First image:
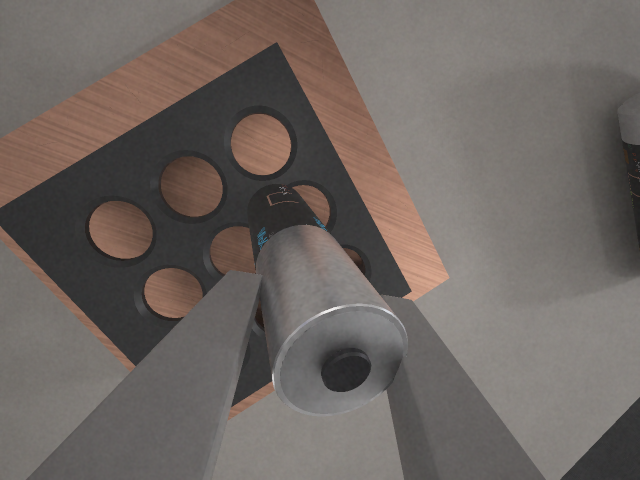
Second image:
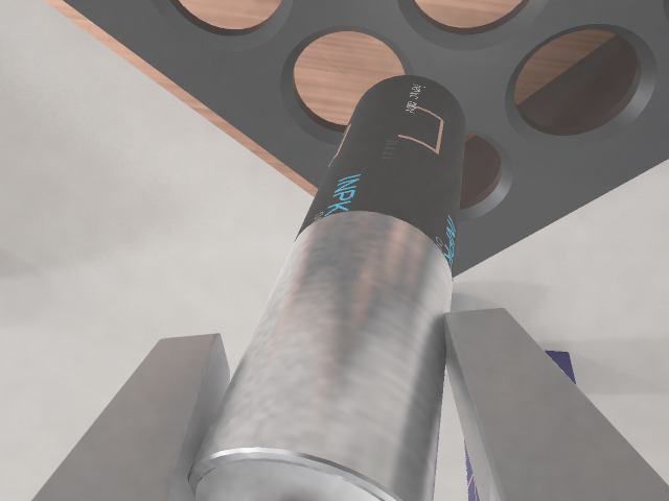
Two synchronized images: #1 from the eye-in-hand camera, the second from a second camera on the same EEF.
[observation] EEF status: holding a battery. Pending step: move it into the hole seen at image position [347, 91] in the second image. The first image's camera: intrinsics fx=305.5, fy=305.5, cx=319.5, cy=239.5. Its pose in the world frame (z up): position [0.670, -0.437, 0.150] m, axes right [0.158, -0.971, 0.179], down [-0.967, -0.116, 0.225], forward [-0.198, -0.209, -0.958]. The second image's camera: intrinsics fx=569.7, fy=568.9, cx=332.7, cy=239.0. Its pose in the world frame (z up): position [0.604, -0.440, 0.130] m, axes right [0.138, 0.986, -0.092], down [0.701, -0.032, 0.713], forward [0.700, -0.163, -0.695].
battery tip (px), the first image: [276, 212]
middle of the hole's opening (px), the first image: [304, 214]
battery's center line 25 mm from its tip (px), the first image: [290, 243]
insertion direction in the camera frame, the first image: [-0.18, -0.23, 0.96]
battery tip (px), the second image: [408, 129]
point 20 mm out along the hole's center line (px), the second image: [338, 161]
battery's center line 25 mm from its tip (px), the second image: [384, 217]
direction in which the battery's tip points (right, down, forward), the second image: [0.22, -0.60, 0.77]
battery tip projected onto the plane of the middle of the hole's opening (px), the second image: [408, 91]
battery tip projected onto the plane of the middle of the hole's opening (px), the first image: [275, 207]
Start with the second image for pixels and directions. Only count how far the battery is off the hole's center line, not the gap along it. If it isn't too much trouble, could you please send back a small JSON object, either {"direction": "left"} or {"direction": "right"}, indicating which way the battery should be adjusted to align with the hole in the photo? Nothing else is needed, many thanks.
{"direction": "left"}
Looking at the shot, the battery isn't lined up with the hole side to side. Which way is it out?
Right
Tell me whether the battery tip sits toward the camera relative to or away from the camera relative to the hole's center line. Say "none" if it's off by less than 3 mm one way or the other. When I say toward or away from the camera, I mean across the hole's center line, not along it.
none
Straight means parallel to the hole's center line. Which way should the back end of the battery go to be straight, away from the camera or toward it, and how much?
Away from the camera, 8 degrees.
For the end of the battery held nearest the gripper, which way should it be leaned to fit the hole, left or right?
right
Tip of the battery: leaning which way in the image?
Right
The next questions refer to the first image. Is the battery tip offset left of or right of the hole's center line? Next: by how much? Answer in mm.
10.3 mm left
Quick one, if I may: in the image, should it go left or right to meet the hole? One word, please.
right
